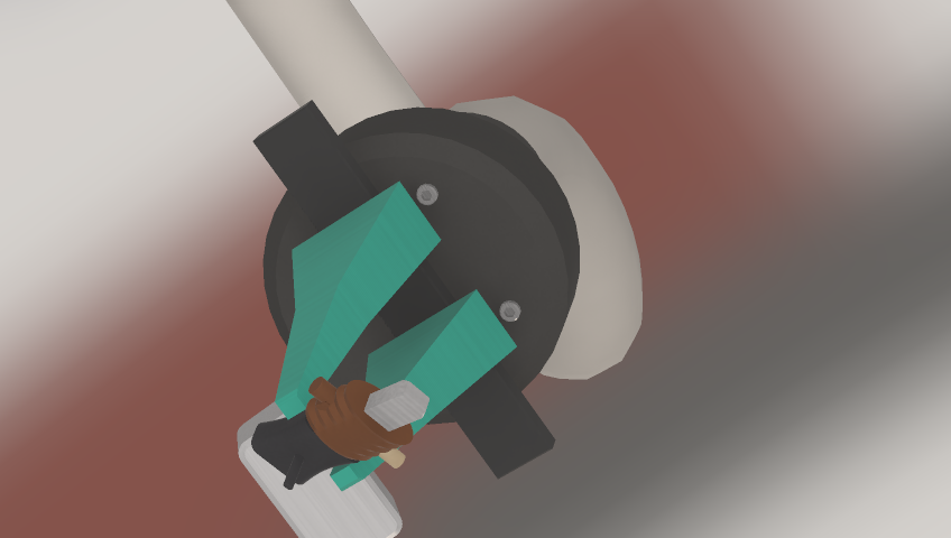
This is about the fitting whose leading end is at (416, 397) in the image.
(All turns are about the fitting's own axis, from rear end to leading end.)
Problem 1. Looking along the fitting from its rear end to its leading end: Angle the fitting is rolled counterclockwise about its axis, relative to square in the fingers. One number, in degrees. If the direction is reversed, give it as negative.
-18.9
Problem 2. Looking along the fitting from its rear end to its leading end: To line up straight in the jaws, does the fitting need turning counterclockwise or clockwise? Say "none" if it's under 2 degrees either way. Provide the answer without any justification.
Counterclockwise
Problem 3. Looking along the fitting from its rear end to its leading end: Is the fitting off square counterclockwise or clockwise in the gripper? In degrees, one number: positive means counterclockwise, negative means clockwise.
-18.9
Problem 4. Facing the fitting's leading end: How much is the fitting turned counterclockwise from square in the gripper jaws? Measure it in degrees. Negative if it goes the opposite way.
+18.9
